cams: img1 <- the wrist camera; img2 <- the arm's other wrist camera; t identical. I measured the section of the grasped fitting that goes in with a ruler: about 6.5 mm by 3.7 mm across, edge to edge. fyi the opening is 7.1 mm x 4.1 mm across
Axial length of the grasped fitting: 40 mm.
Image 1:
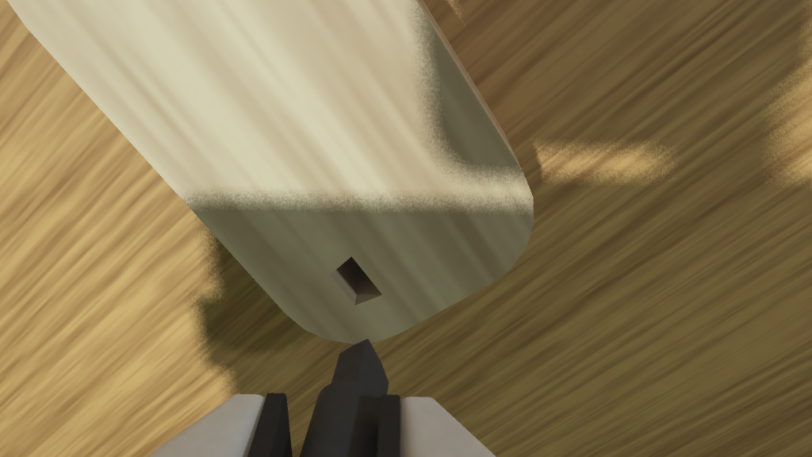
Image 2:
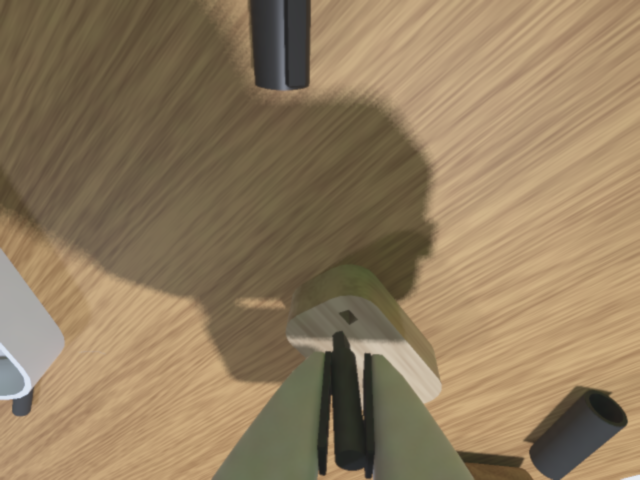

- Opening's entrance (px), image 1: [354, 283]
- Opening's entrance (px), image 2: [348, 316]
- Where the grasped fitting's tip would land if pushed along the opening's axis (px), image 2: [342, 310]
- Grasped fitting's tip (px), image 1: [366, 353]
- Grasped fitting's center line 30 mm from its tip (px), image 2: [348, 421]

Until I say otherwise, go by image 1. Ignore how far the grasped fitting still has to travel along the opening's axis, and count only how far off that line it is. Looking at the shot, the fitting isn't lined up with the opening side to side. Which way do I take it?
Left

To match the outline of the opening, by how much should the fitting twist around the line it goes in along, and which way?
Anticlockwise, 11.4°.

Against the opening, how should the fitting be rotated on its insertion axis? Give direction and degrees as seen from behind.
Anticlockwise 11.4°
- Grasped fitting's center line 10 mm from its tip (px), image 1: [351, 416]
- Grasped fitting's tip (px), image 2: [341, 334]

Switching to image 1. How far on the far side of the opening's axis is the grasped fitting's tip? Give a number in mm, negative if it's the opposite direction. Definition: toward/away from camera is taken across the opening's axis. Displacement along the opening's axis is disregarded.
2.7

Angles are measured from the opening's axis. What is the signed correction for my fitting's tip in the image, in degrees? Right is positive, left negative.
-4.6°

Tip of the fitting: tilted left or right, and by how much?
Right by 4.6°

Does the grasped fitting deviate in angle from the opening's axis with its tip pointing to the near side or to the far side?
Near side

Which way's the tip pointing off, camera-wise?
Toward the camera.
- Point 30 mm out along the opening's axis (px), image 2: [347, 394]
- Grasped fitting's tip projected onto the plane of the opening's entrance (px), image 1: [372, 302]

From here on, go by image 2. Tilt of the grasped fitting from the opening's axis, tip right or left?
Left

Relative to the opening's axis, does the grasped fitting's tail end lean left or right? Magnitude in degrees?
Right, 5.0 deg
